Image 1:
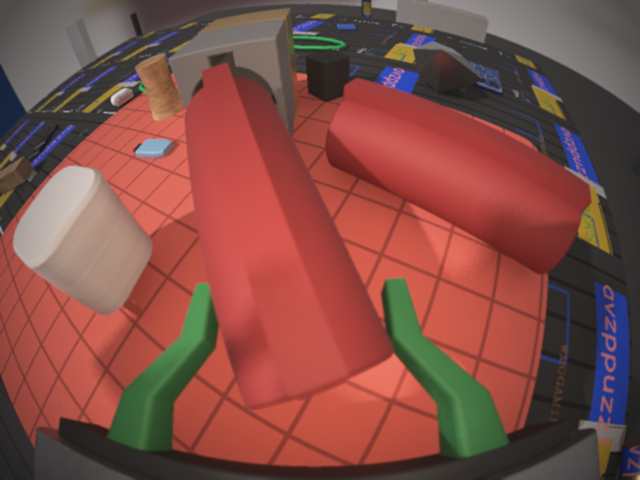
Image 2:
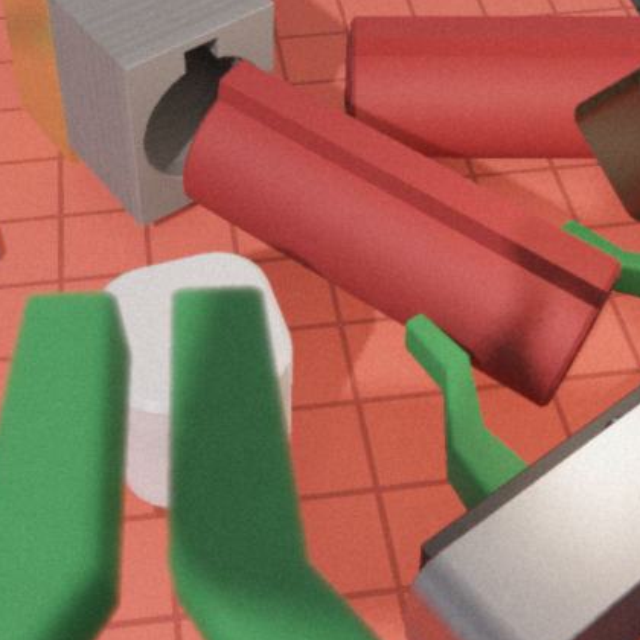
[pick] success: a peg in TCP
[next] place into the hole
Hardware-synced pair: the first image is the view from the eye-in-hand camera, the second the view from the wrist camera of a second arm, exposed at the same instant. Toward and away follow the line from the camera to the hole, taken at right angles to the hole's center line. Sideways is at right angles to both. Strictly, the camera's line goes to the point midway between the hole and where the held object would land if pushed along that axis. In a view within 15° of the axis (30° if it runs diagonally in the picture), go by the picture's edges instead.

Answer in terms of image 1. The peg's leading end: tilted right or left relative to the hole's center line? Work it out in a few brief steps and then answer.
Leading end at (229, 115)
50 mm back along its center line: (255, 202)
If it were straight, that would be at (197, 202)
The difference has a component of 55.4 px right
At about 3.12 px/mm, that's 55.4 / 3.12 = 17.8 mm
Its rear end leans asin(17.8 / 50) = 21° that way, so its leading end points left
So: left

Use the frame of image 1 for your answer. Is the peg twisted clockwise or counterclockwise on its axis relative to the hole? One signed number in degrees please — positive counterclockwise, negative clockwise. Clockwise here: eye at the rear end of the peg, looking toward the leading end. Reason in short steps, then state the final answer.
Across its leading end, its midline runs from (190, 130) to (269, 103)
Matched to the hole, that would run from (190, 130) to (269, 103)
So it's rolled about 0°
So: 0
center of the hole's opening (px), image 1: (233, 106)
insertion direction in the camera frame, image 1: [-0.02, -0.83, 0.55]
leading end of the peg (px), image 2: (222, 135)
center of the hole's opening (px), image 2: (206, 119)
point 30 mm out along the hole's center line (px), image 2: (270, 181)
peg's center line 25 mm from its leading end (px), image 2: (299, 178)
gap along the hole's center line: 8.0 mm
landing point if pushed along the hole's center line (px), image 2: (206, 119)
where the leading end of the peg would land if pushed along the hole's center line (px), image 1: (233, 106)

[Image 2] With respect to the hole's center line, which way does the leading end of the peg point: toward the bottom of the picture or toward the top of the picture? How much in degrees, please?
down, 14°

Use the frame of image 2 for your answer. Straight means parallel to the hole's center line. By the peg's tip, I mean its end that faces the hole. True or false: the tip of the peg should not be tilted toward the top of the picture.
False
